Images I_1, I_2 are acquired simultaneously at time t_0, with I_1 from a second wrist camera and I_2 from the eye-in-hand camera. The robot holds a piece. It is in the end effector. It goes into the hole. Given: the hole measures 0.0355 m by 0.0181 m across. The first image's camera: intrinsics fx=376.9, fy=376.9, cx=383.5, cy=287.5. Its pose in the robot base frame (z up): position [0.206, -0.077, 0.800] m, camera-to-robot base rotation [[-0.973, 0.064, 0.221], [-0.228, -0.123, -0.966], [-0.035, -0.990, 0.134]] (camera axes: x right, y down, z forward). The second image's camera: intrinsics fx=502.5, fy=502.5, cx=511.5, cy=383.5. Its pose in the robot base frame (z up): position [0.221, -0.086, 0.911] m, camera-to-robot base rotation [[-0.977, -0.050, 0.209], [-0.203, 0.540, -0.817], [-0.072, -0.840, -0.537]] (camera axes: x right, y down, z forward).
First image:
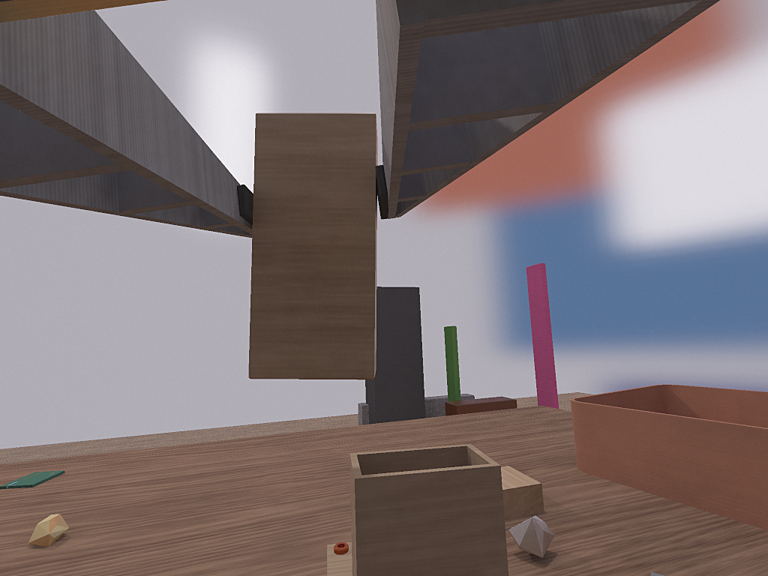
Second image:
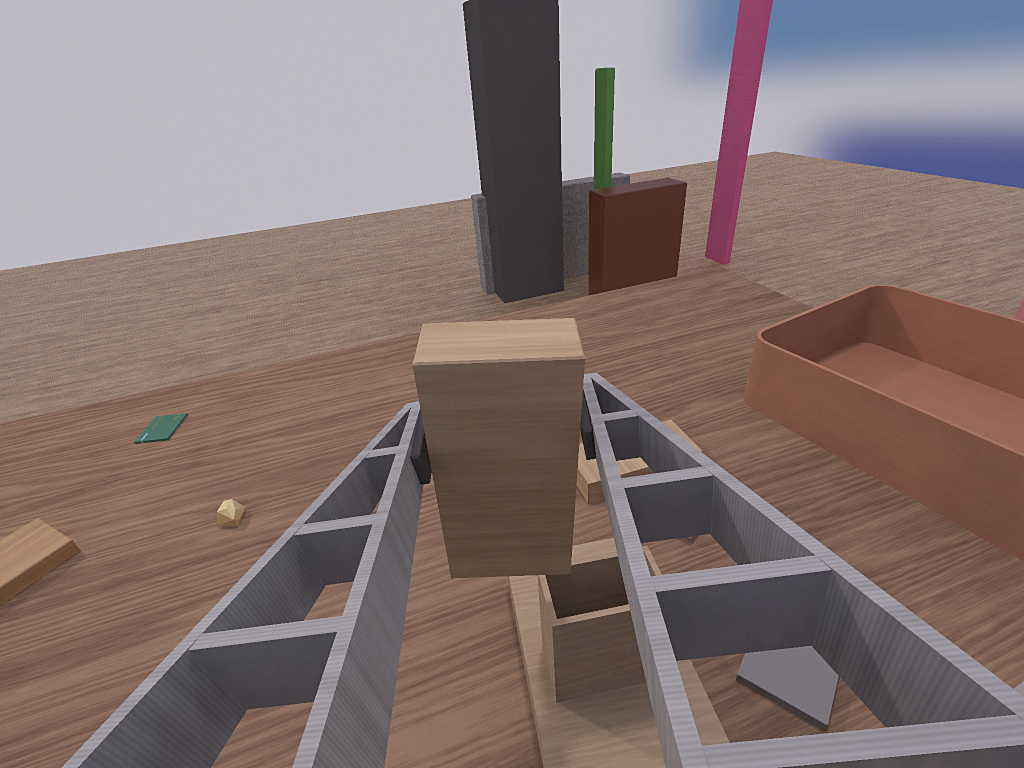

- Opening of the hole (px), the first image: (419, 459)
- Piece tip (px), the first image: (316, 374)
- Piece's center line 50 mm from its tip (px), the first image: (319, 202)
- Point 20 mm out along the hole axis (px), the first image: (416, 388)
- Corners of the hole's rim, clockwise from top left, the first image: (356, 454), (466, 445), (490, 463), (361, 475)
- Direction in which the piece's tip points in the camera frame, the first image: [0.00, 1.00, -0.06]
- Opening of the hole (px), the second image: (602, 583)
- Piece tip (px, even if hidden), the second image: (510, 552)
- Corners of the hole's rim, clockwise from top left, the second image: (543, 570), (643, 551), (666, 596), (556, 619)
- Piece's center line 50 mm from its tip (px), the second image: (503, 423)
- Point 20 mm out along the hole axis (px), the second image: (604, 542)
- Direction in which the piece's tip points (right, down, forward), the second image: [0.03, 0.80, 0.60]
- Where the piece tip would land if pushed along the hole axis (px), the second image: (516, 605)
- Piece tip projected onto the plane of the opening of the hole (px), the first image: (317, 469)
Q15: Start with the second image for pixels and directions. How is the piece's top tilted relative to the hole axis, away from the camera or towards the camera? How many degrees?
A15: Towards, 4°
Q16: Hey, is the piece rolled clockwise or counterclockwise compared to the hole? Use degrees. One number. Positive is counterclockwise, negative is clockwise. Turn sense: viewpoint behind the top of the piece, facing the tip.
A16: -9
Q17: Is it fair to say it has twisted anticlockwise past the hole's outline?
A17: No
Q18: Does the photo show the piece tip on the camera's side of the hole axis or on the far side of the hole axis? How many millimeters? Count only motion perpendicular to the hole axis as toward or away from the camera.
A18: Camera's side, 8.1 mm
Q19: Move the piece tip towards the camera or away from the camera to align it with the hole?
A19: Away
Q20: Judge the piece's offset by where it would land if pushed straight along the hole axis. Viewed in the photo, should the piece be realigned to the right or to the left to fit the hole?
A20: Right
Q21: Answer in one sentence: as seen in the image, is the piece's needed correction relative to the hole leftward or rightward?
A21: Its needed correction is rightward.
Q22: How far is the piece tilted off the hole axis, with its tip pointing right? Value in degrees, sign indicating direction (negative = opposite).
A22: -3
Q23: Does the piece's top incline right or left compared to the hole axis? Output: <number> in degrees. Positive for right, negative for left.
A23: 3
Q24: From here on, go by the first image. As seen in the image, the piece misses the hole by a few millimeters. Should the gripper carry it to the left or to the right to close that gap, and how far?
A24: To the right, 28.9 mm
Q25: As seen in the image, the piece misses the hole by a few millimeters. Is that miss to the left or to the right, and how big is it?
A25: To the left, 28.9 mm
